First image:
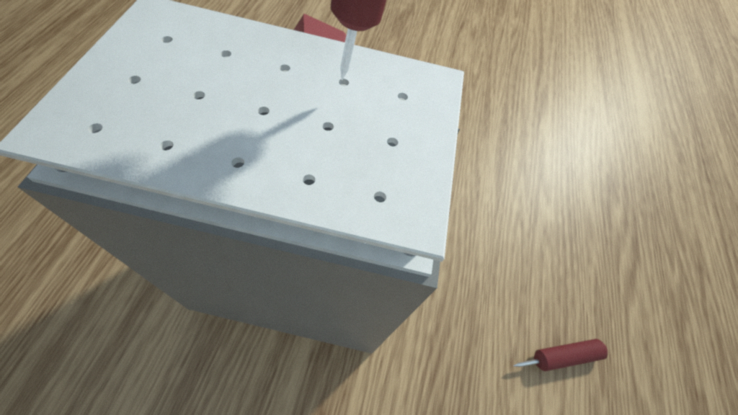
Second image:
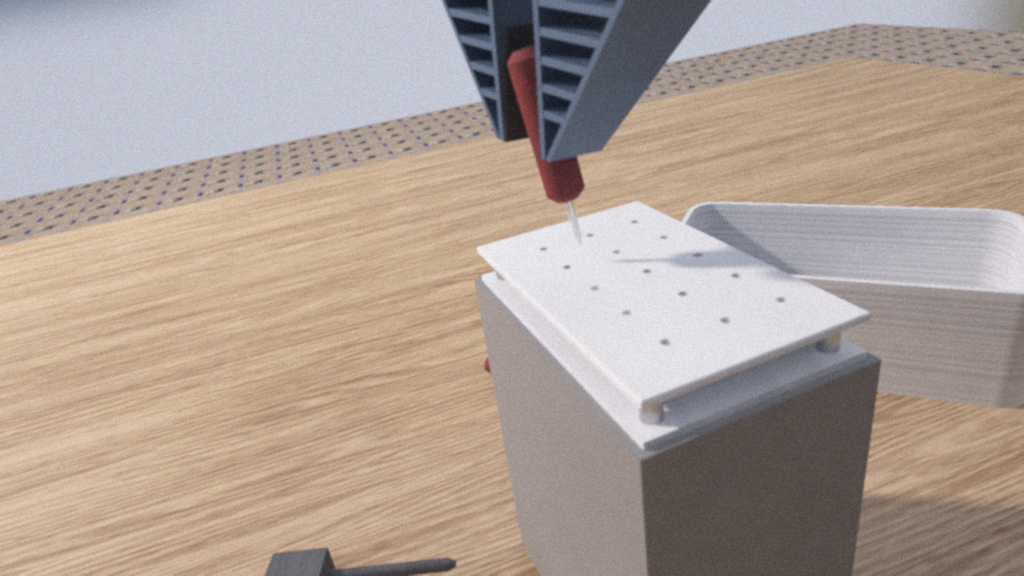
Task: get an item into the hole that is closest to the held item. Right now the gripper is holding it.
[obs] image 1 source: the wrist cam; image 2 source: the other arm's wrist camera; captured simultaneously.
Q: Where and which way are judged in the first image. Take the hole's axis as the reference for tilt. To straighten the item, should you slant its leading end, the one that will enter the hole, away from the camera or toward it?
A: away

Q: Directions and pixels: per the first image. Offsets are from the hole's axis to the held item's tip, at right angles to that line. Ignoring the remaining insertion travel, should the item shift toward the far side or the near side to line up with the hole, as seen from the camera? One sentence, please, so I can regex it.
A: It should shift toward the far side.

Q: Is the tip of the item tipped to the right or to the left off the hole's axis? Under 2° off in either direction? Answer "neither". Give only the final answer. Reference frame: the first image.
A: Left

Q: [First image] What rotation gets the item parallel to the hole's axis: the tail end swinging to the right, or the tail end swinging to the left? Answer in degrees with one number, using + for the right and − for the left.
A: -7

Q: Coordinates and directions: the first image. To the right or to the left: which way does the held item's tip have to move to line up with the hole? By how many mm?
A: 0.5 mm right
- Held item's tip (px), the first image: (341, 79)
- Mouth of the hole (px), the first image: (343, 82)
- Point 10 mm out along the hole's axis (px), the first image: (346, 47)
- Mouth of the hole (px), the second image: (567, 267)
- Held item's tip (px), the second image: (580, 245)
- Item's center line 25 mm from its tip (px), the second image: (556, 157)
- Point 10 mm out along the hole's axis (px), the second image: (564, 233)
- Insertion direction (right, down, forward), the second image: [0.14, 0.88, 0.45]
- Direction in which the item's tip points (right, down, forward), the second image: [0.29, 0.87, 0.39]
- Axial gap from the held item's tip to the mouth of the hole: 4.8 mm
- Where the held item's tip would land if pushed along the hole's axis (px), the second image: (582, 261)
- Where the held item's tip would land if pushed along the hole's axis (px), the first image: (340, 95)

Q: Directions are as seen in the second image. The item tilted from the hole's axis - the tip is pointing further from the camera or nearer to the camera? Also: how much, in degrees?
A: 2° nearer

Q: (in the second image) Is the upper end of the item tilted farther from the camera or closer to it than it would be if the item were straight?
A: farther
